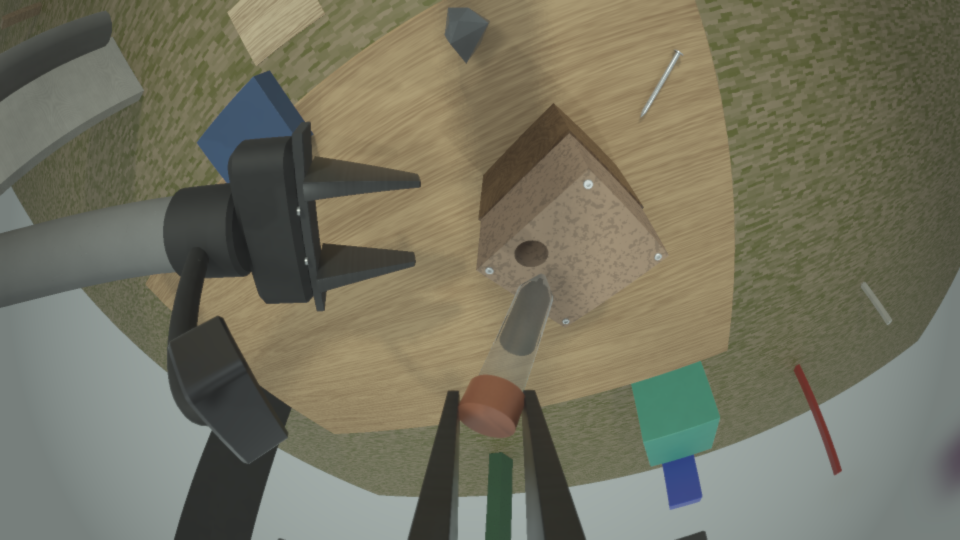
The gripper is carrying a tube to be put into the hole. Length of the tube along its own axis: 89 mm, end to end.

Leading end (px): (541,277)
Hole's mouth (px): (531,254)
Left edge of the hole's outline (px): (514,256)
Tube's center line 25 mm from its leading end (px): (530,307)
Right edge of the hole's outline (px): (548,252)
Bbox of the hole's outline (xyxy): [514, 240, 548, 267]
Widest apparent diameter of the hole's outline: 34 px
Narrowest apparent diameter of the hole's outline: 27 px
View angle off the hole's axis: 38°
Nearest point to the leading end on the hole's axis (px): (533,271)
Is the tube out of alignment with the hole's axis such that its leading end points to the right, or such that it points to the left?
Right
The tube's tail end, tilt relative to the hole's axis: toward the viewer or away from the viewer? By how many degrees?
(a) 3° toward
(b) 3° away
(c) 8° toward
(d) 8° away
c
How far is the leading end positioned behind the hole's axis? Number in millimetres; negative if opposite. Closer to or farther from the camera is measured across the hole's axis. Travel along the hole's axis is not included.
5
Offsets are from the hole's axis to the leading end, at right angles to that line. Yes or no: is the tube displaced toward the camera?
No
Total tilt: 18°
